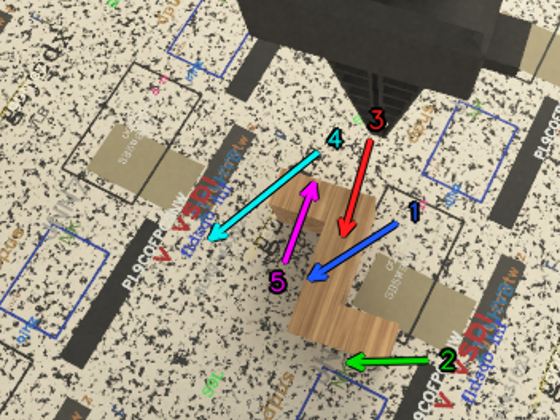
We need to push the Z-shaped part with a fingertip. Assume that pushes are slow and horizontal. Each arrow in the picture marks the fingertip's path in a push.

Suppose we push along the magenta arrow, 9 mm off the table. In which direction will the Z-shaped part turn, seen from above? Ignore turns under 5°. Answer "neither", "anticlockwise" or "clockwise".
clockwise
